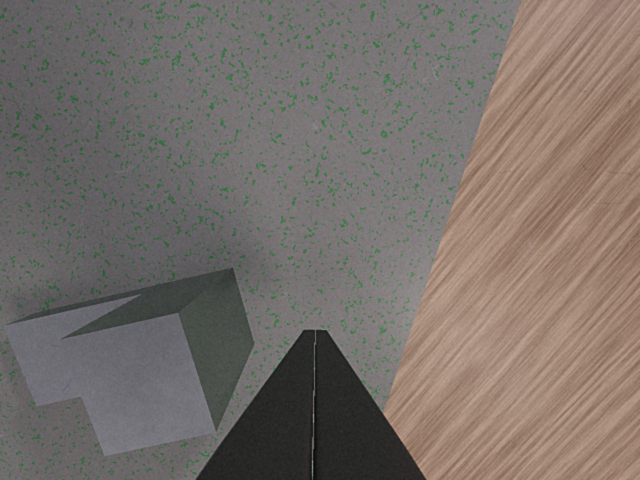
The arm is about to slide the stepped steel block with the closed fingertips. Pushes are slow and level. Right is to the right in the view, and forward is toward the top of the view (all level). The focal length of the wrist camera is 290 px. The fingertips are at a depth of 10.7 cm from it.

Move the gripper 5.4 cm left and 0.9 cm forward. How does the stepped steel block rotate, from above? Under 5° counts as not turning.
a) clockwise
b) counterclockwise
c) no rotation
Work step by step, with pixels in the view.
The push goes from (314, 347) to (166, 324).
In the view, it goes mostly left.
The center of mass is at (153, 342). Projected to the push's height, it's at (132, 360).
The push's line passes above the center of mass.
Pushing left, above the center of mass, turns it counterclockwise.
Answer: b

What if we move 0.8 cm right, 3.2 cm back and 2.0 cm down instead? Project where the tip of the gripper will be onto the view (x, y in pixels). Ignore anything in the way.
(334, 390)

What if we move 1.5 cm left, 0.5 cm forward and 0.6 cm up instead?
(270, 343)
